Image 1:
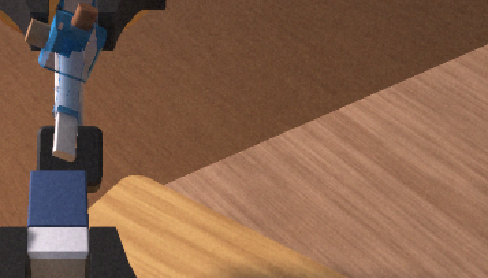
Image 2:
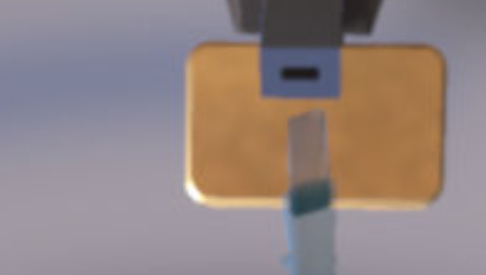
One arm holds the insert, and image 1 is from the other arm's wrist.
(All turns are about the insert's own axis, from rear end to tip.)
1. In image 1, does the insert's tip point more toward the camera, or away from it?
Toward
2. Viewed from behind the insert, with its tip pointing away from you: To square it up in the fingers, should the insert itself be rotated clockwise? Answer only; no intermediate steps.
Yes
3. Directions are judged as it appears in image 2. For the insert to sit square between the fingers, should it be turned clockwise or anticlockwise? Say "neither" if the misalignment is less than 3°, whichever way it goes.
Clockwise
